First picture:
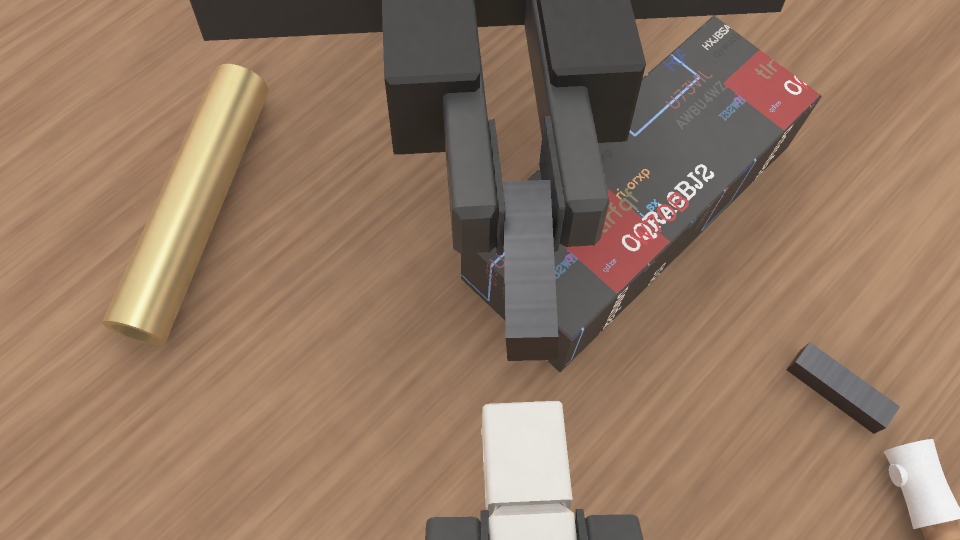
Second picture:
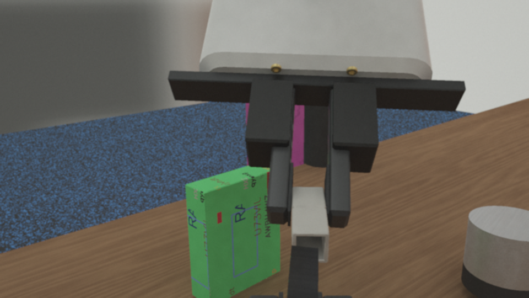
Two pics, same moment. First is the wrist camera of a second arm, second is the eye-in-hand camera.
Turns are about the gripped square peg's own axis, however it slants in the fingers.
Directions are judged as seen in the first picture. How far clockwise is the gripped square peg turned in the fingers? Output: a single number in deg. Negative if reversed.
-4

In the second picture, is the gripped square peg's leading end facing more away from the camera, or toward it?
Away

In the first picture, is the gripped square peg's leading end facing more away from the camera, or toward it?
Toward

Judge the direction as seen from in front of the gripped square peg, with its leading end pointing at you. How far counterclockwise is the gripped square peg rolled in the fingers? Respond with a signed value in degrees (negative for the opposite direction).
+4
